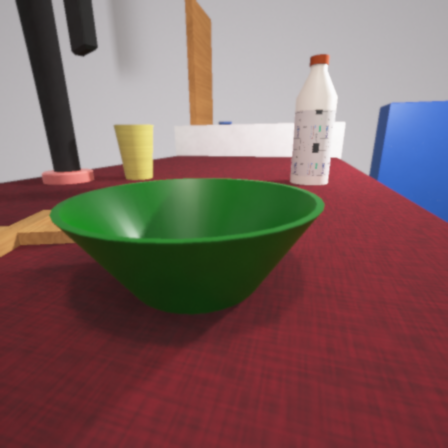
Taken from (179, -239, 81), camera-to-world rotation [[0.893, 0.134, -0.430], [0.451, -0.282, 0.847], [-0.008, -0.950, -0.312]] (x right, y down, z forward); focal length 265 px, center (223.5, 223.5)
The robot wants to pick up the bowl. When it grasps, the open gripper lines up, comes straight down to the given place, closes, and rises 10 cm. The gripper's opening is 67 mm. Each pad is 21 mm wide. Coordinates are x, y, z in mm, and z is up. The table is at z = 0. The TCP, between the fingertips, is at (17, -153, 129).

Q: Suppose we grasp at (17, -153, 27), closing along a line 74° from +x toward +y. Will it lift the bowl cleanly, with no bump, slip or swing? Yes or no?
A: No
